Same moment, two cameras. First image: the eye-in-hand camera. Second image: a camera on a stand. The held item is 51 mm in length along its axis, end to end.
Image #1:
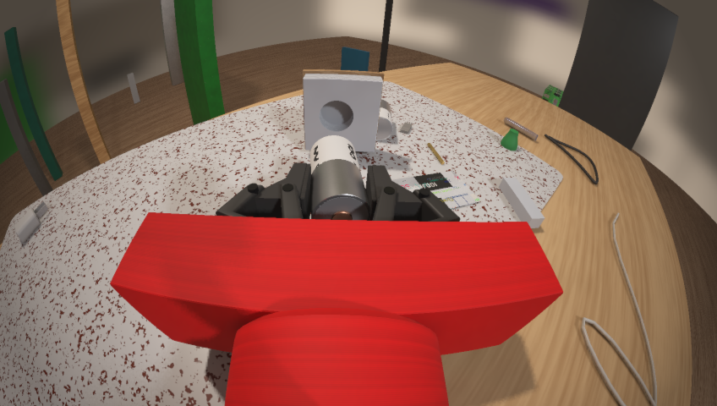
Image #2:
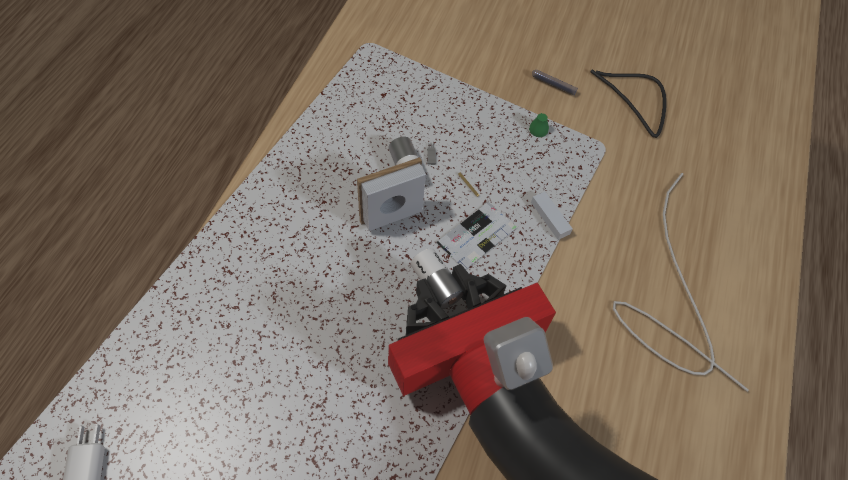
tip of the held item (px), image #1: (332, 155)
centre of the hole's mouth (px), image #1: (336, 116)
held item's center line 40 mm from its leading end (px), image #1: (339, 202)
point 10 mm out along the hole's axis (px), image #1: (335, 121)
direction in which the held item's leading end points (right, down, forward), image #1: [-0.15, -0.67, 0.72]
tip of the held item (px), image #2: (422, 257)
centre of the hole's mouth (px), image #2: (392, 204)
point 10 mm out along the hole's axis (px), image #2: (397, 212)
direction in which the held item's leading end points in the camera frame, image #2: [-0.52, -0.75, 0.41]
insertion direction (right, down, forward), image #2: [-0.42, -0.79, 0.44]
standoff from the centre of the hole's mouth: 66.4 mm
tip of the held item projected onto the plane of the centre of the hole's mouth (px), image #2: (392, 201)
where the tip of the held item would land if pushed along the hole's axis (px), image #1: (336, 110)

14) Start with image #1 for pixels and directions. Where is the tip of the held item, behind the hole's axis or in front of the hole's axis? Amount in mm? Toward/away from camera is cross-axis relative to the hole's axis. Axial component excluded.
in front, 5.2 mm

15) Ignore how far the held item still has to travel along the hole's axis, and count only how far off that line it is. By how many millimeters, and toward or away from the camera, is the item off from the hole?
5.2 mm toward the camera.

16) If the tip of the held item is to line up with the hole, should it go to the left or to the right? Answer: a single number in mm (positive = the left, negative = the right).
-0.4

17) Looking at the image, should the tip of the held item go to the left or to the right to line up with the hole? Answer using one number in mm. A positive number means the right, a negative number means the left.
0.4

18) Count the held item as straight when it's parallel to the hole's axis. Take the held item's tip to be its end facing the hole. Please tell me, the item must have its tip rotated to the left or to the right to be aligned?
To the right.

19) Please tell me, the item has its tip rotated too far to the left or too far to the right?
Too far to the left.
